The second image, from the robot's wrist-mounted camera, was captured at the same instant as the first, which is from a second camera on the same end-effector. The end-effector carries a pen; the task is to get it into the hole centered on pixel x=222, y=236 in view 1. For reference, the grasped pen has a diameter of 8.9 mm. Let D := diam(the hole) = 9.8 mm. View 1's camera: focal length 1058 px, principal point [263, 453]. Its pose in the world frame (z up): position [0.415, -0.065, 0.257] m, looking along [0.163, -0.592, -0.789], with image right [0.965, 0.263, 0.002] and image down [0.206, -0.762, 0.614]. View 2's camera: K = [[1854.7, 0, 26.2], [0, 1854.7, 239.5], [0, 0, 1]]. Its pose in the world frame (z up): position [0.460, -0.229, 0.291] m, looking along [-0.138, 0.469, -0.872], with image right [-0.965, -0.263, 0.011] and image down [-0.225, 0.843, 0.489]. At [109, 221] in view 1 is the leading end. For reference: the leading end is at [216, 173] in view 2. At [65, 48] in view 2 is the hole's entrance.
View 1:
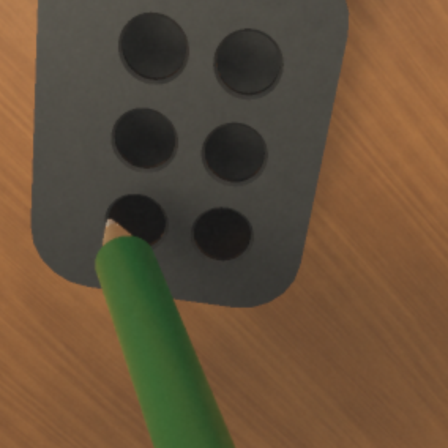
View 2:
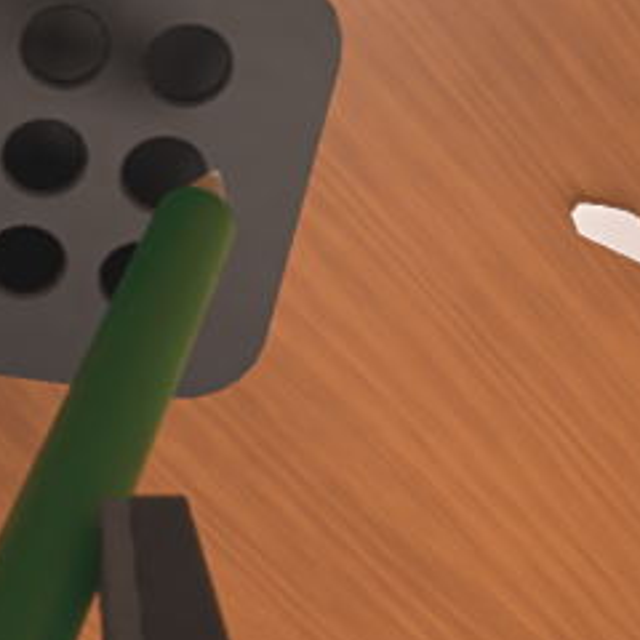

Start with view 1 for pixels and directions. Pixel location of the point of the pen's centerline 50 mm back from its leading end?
[180, 409]
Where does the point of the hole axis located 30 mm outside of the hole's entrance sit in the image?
[216, 327]
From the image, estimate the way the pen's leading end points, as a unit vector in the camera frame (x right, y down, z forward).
[-0.28, -0.62, 0.74]
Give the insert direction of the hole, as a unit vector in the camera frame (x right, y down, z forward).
[0.00, -0.61, 0.79]
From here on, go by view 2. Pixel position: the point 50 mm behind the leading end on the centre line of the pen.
[118, 398]
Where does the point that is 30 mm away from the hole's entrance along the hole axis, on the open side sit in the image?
[73, 163]
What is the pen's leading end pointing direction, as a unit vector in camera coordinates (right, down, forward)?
[0.27, -0.44, 0.86]
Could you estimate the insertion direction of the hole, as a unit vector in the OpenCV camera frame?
[-0.01, -0.49, 0.87]
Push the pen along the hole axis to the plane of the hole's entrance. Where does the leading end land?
[204, 120]
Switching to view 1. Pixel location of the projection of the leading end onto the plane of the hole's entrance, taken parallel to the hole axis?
[119, 184]
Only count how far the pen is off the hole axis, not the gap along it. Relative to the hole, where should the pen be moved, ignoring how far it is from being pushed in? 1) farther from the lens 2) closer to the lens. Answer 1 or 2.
1
